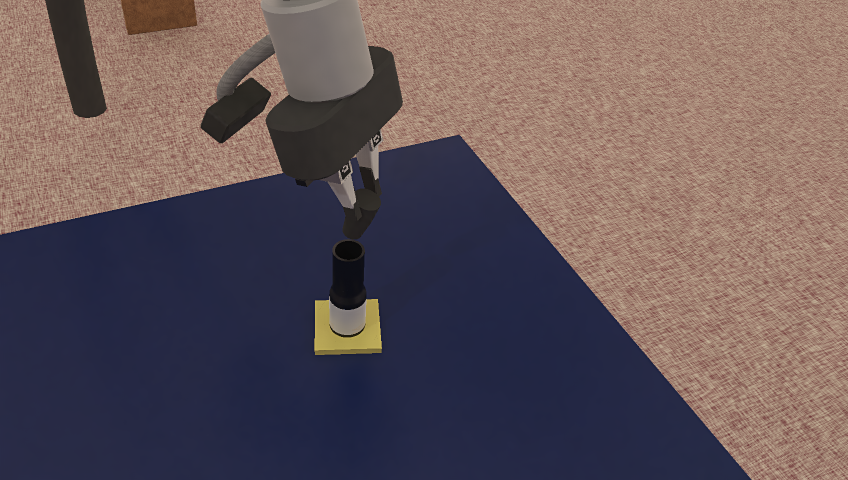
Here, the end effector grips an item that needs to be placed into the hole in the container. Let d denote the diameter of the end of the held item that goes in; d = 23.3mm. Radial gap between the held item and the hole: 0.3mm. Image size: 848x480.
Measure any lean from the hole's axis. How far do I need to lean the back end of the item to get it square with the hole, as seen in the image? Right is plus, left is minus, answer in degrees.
-16°
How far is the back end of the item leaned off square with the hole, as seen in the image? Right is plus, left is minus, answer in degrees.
16°
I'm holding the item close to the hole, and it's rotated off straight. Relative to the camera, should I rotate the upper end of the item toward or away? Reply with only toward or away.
away
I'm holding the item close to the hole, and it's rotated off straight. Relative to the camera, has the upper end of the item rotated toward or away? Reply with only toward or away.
toward
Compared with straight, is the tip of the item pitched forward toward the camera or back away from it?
The tip is pitched back away from the camera.
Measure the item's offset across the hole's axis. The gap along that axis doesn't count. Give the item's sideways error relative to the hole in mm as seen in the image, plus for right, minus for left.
+3 mm
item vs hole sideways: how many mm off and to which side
3 mm, right
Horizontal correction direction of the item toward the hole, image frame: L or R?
L
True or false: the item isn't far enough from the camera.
False
